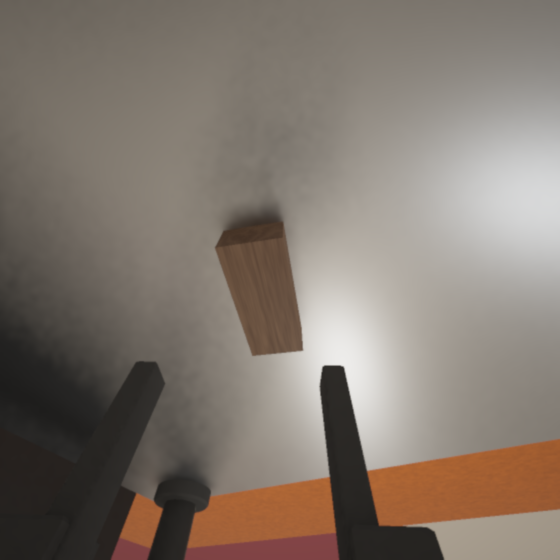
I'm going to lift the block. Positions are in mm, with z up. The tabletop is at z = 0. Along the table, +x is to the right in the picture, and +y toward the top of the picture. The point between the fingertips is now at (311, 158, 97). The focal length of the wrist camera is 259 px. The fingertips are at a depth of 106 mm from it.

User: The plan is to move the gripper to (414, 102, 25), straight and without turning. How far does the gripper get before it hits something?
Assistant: All the way

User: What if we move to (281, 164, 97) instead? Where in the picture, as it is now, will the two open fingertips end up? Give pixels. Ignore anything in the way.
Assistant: (84, 361) and (245, 365)

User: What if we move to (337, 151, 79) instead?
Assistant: (233, 350) and (368, 353)
